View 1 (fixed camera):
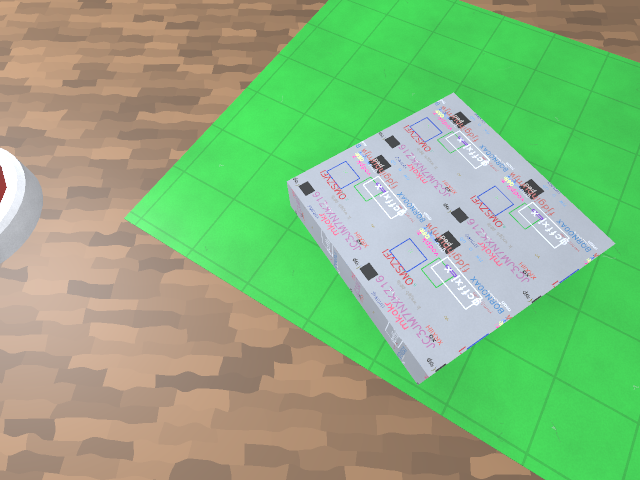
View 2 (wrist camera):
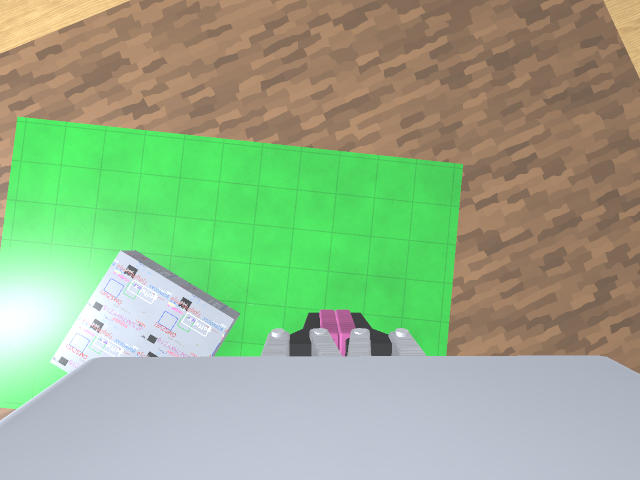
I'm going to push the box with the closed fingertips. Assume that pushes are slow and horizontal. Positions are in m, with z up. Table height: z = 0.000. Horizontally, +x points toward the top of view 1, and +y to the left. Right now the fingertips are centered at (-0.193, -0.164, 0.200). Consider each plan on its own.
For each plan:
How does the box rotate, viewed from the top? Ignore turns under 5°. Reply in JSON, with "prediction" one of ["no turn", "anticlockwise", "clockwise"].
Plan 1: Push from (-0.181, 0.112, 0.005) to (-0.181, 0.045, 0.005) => {"prediction": "anticlockwise"}
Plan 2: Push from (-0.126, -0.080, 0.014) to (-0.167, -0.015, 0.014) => {"prediction": "clockwise"}
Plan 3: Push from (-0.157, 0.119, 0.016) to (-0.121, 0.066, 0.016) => {"prediction": "clockwise"}
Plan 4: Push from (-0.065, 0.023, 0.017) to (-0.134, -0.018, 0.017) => {"prediction": "clockwise"}
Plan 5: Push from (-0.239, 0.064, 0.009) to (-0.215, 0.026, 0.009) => {"prediction": "anticlockwise"}
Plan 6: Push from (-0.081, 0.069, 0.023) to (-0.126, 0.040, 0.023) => {"prediction": "no turn"}
